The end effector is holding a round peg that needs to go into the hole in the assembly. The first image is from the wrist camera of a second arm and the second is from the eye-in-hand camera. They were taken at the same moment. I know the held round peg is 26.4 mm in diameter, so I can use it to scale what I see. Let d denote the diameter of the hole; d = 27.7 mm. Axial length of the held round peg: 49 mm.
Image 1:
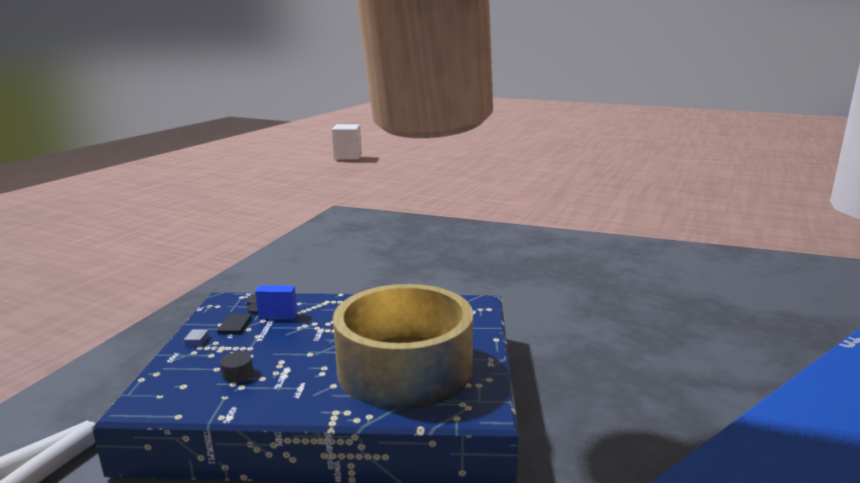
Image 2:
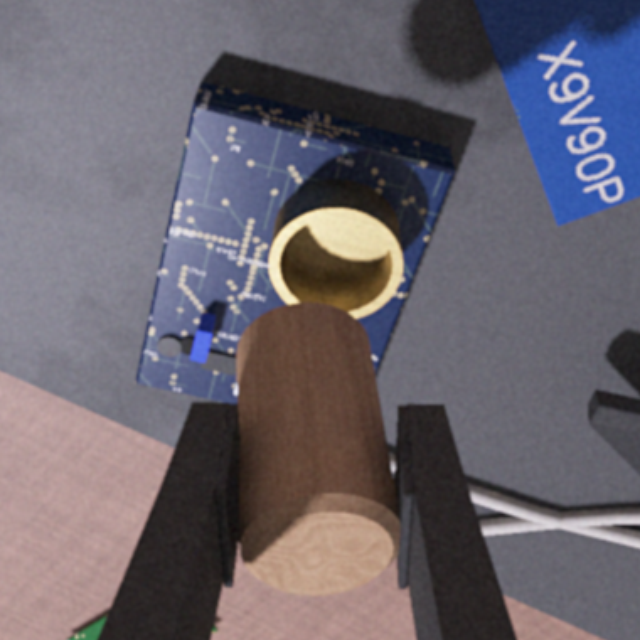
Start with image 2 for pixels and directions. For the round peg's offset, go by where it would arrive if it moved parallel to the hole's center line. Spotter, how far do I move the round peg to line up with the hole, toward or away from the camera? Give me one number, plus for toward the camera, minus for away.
-8.8 mm
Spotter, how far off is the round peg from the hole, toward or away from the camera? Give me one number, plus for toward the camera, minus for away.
+8.8 mm
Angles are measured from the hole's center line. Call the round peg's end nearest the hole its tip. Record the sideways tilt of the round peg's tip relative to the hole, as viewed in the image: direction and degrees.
Left, 6°
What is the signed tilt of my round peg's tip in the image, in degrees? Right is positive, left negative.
-6°
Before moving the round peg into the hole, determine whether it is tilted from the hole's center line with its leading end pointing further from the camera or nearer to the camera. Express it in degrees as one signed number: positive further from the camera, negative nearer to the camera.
-5
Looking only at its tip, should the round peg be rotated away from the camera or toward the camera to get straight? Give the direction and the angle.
Away from the camera, 5°
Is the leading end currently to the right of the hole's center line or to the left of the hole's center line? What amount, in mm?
6.4 mm left
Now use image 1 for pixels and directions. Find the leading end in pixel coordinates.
(433, 121)
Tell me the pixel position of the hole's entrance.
(403, 313)
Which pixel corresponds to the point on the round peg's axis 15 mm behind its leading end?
(427, 51)
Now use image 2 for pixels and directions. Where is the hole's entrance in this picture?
(335, 266)
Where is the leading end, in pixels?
(303, 345)
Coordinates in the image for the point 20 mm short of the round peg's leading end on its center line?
(310, 420)
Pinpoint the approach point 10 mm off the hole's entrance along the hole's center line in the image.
(335, 290)
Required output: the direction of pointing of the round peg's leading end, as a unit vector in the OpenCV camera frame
[-0.10, -0.63, 0.77]
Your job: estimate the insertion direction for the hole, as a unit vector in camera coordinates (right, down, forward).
[0.00, -0.55, 0.83]
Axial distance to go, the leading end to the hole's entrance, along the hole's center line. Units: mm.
42.9 mm
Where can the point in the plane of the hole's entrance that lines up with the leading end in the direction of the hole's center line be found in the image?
(310, 234)
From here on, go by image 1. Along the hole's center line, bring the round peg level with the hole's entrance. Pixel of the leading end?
(435, 297)
